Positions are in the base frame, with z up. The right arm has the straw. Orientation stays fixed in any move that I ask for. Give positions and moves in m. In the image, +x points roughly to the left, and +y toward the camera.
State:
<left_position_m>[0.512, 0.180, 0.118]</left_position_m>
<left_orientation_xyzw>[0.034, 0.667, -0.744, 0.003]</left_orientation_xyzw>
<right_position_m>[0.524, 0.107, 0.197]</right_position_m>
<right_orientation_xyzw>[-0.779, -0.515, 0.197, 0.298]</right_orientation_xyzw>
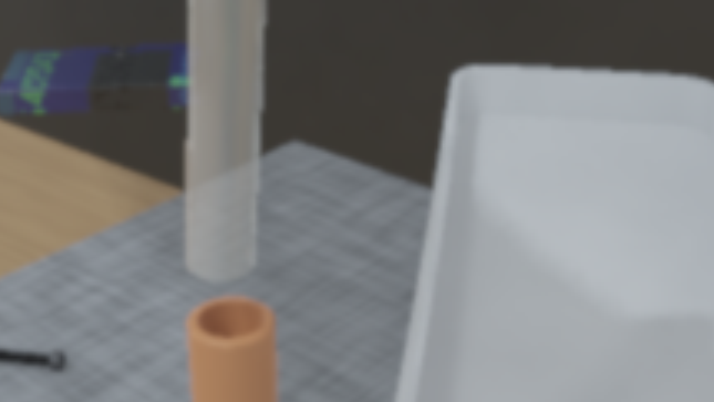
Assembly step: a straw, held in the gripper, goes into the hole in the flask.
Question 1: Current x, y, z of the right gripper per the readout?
[0.524, 0.107, 0.197]
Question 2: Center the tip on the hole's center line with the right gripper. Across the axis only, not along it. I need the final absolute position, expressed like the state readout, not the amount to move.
[0.523, 0.106, 0.197]
